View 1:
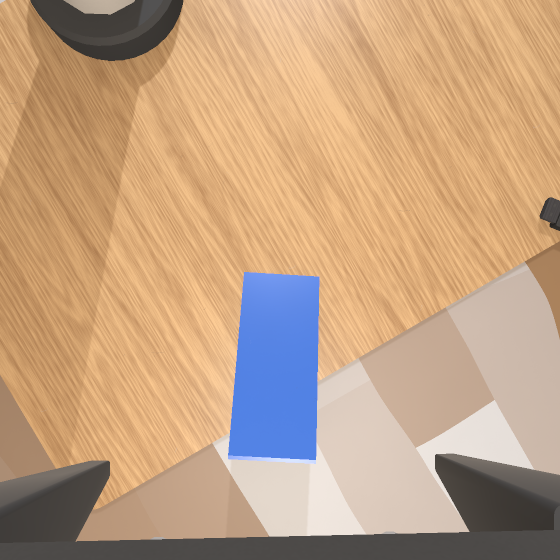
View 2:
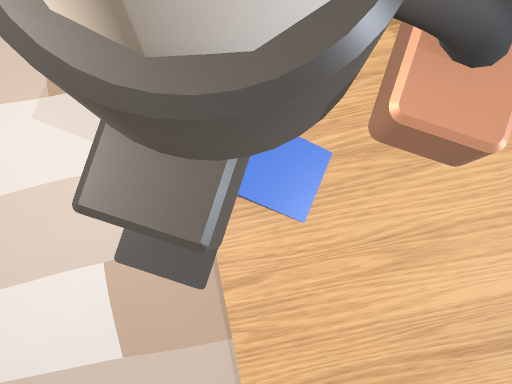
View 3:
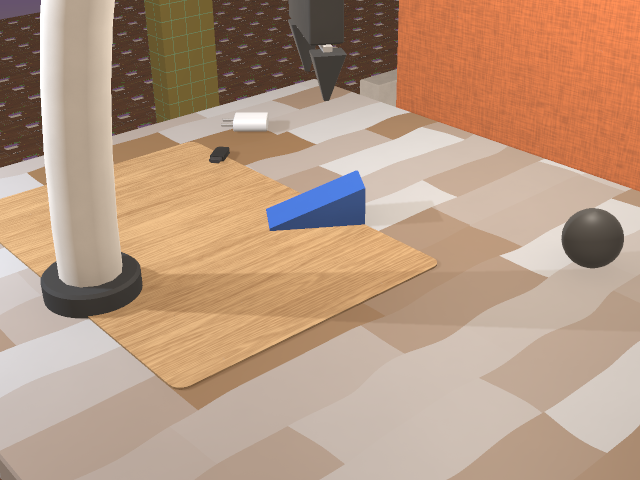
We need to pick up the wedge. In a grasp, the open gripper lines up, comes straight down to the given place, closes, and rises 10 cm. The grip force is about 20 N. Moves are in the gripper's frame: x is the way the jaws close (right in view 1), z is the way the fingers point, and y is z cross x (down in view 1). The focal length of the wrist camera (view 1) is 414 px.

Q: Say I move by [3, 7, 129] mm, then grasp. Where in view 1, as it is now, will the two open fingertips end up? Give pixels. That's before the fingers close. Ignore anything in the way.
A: [201, 377] and [354, 375]

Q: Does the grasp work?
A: Yes
